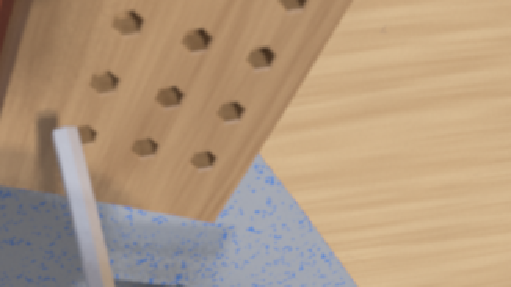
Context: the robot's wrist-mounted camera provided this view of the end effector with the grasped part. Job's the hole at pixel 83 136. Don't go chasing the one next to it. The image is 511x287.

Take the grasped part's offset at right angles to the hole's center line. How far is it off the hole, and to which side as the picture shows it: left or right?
3 mm to the left
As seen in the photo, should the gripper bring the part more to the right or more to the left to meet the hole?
It should bring it more to the right.
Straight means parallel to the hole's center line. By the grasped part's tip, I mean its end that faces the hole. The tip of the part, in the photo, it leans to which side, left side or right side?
left
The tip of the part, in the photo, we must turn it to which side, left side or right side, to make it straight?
right
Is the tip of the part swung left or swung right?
It's swung left.
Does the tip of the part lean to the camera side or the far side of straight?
It leans to the camera side, by 29°.
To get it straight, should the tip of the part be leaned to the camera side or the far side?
Lean it 29° to the far side.
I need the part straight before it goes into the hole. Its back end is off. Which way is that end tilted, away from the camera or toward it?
Away from the camera.
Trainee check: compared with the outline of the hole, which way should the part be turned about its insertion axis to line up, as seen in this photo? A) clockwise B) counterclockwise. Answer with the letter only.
A
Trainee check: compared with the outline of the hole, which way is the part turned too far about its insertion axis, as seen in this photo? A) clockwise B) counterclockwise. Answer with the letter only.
B
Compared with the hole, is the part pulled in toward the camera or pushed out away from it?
Pulled in
